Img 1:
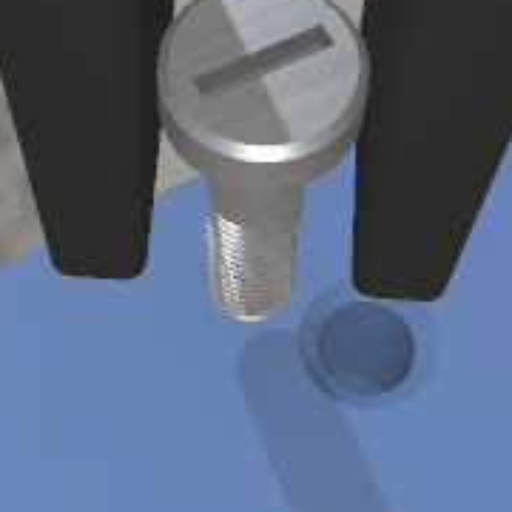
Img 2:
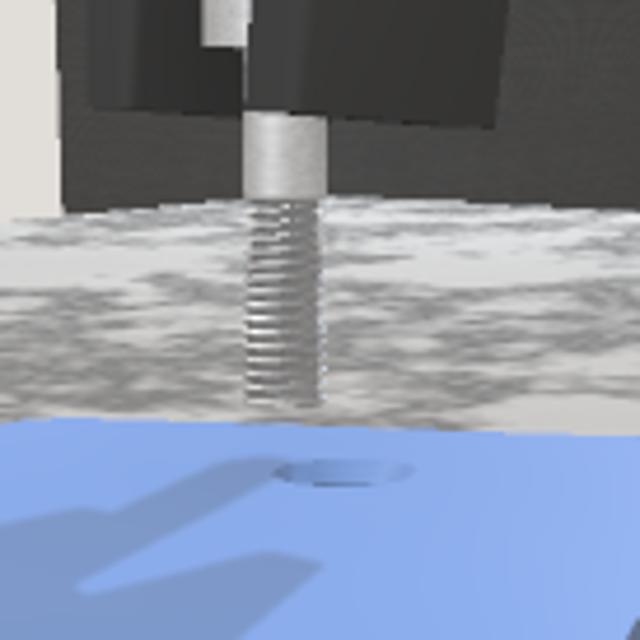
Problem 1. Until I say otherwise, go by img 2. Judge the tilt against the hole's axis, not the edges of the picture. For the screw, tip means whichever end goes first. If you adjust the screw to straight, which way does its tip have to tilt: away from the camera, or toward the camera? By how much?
Away from the camera, 2 degrees

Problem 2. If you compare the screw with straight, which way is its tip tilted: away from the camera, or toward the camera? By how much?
Toward the camera, 2 degrees

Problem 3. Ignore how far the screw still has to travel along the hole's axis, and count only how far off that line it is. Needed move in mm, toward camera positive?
7.8 mm

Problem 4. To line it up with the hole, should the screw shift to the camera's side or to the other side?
the camera's side

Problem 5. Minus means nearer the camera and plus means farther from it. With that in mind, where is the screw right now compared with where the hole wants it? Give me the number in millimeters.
+7.8 mm

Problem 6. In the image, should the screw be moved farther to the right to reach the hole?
Yes

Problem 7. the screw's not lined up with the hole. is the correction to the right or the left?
to the right

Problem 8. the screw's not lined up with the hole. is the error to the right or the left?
to the left
